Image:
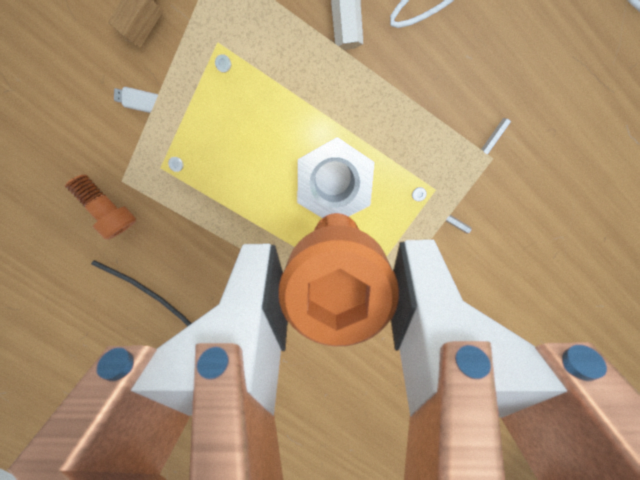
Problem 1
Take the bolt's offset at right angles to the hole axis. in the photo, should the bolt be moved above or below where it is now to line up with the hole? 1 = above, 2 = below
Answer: 1
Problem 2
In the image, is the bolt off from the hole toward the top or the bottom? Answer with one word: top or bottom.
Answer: bottom
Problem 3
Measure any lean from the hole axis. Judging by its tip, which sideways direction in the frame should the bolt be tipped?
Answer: Left
